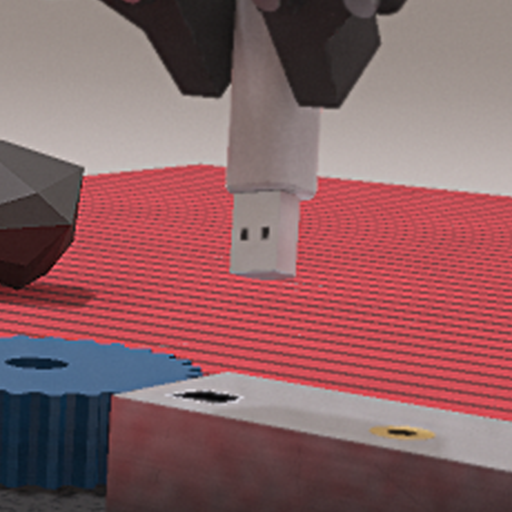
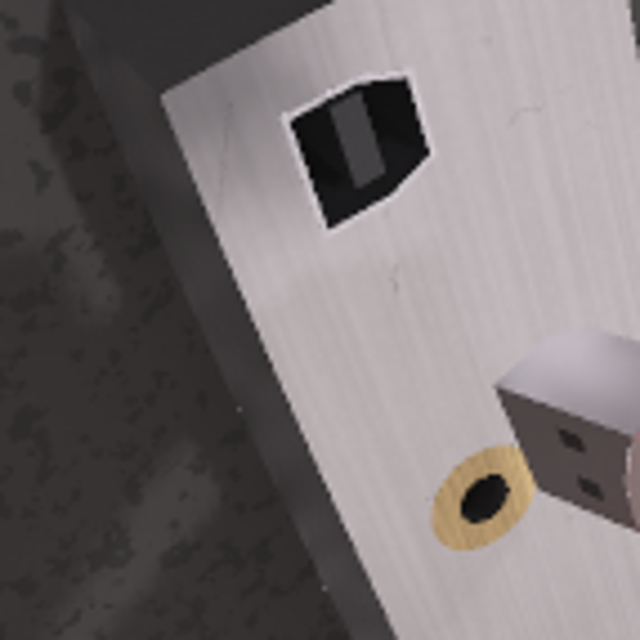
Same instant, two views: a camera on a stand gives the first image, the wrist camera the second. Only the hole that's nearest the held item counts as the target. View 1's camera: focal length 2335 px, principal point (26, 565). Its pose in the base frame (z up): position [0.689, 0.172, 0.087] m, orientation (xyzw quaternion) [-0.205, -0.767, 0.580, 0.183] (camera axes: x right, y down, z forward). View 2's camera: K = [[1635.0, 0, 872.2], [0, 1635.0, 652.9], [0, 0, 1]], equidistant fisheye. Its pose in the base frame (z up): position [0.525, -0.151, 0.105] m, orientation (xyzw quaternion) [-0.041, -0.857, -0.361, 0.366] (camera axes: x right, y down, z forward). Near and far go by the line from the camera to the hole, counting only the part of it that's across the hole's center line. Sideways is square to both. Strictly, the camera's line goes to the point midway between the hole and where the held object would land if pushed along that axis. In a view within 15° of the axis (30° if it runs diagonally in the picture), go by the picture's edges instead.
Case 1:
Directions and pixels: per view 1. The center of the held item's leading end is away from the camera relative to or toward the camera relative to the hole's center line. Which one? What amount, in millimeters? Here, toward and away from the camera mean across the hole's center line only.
Toward, 5 mm
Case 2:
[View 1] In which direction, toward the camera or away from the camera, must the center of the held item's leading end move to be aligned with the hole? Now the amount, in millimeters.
Away, 5 mm
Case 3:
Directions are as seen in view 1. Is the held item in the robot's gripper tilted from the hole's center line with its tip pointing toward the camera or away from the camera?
Toward
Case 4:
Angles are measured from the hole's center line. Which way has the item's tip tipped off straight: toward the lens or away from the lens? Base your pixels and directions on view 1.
Toward the lens, by 16°.
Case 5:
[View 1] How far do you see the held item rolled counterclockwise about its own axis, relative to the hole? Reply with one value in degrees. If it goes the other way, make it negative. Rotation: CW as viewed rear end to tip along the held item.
0
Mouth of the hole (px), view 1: (208, 397)
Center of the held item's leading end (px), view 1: (266, 276)
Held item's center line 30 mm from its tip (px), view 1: (277, 72)
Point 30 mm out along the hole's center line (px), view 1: (221, 197)
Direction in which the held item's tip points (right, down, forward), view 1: [-0.06, 1.00, -0.02]
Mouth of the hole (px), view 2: (364, 145)
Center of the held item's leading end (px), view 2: (556, 398)
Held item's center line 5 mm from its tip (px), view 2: (616, 421)
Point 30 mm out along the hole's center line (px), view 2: (639, 379)
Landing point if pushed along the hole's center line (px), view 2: (397, 253)
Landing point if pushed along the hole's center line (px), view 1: (257, 406)
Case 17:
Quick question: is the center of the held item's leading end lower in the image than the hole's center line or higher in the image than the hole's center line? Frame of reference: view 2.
Lower
